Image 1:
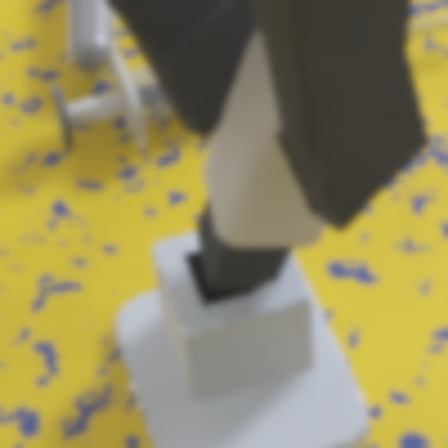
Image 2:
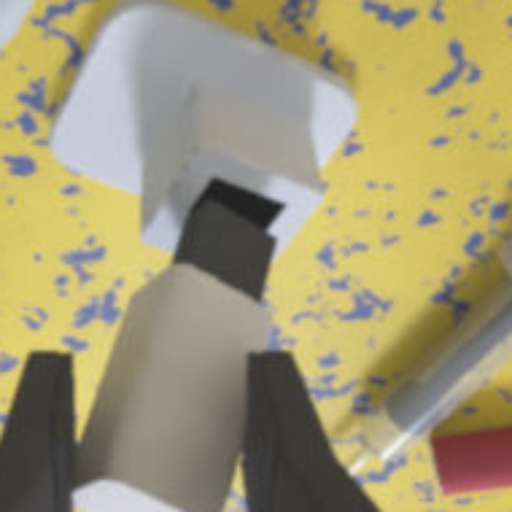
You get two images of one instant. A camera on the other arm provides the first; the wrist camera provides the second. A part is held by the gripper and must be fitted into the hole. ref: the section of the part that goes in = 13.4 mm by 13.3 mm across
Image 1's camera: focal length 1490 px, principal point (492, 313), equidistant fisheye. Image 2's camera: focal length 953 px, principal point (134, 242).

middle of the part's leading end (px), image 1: (237, 259)
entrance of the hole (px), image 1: (230, 270)
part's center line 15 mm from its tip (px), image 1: (261, 203)
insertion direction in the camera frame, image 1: [-0.05, 0.68, 0.73]
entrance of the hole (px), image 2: (230, 218)
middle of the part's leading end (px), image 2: (223, 233)
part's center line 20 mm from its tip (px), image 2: (192, 335)
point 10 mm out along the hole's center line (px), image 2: (233, 260)
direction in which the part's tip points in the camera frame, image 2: [0.29, -0.80, 0.53]
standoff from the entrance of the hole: 2.8 mm
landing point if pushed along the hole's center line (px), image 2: (222, 222)
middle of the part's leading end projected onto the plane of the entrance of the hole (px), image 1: (238, 271)

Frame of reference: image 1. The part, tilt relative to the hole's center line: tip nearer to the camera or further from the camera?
further

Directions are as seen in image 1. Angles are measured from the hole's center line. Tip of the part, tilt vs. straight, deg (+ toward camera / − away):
-5°

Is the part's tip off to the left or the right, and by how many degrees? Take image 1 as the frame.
The left, 19°

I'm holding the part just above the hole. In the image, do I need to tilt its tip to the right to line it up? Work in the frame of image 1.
Yes

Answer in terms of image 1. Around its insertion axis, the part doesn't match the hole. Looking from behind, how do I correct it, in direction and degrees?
Counter-clockwise by 5°

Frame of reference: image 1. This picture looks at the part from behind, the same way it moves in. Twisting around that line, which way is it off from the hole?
Clockwise.

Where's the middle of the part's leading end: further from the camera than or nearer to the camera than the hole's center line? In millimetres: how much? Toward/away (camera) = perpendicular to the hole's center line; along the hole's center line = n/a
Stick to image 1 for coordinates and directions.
nearer, 0.4 mm

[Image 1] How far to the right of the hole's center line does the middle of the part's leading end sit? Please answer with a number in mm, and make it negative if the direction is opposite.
1.4

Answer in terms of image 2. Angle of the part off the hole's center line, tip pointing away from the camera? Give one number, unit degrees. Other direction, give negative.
-11
